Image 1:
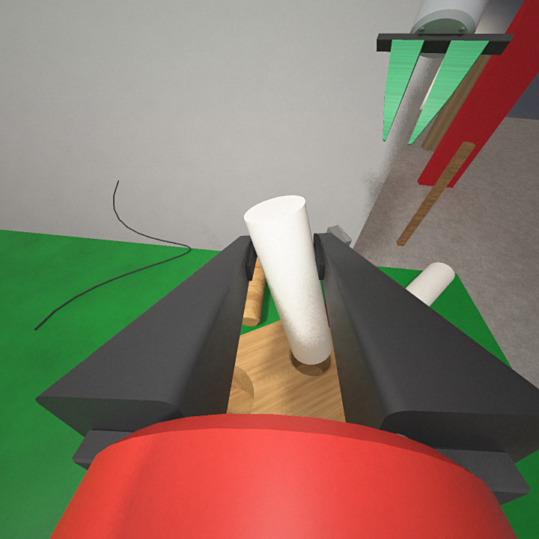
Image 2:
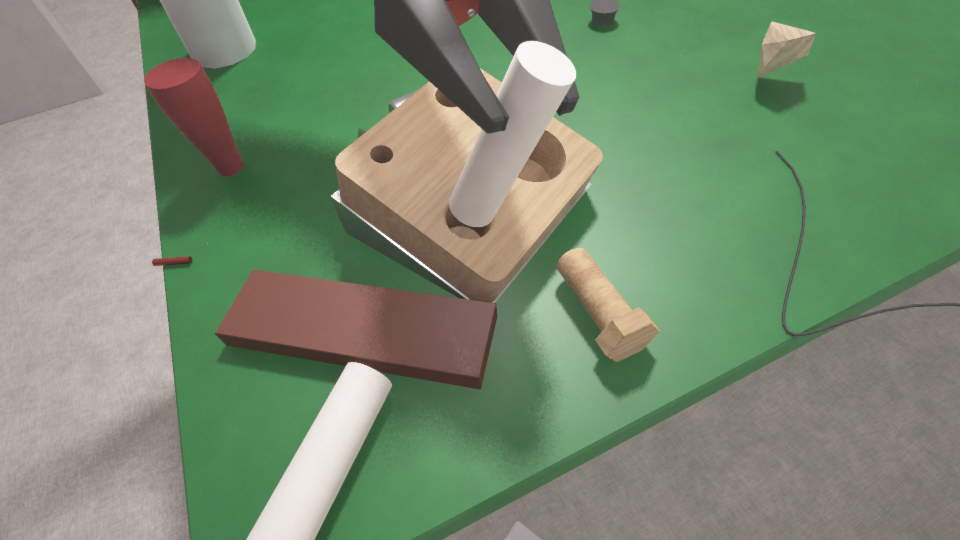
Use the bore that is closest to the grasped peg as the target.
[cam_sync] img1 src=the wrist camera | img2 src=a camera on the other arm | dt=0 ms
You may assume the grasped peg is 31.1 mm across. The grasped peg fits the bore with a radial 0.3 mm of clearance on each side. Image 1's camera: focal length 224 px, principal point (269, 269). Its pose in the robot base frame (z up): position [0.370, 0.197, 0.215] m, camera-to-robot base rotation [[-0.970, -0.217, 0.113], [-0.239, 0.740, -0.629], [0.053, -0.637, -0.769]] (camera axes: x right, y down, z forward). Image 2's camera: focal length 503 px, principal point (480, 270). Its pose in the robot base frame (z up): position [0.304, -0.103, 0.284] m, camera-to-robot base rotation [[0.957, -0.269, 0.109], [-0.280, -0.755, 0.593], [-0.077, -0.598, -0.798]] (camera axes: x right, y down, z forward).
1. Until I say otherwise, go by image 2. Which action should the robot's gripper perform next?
Swing the grasped peg's tail end 8.4 deg to the left and 8.0 deg nearer to the camera, pivoting on its tip. Then slide it straight in.

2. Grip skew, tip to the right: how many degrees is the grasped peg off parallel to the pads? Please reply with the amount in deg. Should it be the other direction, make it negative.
-11.5

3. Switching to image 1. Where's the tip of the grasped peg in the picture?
(311, 345)

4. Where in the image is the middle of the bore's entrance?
(310, 355)

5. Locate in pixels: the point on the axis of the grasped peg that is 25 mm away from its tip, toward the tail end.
(305, 324)

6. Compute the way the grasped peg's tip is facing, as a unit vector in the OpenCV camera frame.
[0.27, 0.79, 0.55]

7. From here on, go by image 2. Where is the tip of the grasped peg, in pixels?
(471, 207)

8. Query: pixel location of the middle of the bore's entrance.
(469, 217)

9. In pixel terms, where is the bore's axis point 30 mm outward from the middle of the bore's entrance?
(476, 192)

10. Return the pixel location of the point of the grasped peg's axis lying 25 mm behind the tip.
(484, 182)

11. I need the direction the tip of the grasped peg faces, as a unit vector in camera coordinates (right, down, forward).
[-0.33, 0.52, 0.79]

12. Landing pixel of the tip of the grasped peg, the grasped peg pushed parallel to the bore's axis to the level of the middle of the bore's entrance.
(469, 217)

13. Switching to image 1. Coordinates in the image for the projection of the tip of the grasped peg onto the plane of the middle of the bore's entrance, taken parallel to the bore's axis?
(310, 355)
